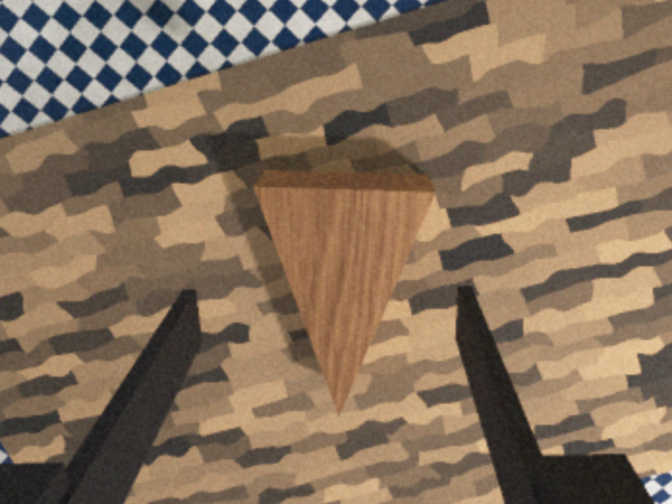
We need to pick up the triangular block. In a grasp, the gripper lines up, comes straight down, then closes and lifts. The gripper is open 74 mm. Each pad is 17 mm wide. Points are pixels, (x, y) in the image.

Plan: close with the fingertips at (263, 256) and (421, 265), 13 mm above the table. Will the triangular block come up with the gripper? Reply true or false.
true
